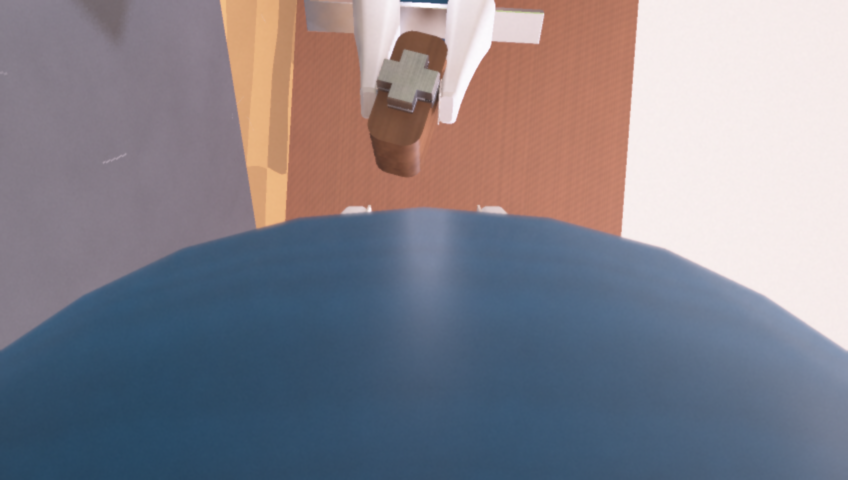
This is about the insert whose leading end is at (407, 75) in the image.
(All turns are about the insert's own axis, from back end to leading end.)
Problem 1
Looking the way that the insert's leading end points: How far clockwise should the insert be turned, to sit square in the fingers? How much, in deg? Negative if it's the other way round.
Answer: +12
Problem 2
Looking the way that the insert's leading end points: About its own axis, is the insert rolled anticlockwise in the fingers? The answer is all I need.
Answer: yes
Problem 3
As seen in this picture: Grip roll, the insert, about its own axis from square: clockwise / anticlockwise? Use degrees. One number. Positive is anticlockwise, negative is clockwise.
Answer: -12
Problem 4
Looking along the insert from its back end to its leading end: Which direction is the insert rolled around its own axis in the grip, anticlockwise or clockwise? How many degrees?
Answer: 12° anticlockwise
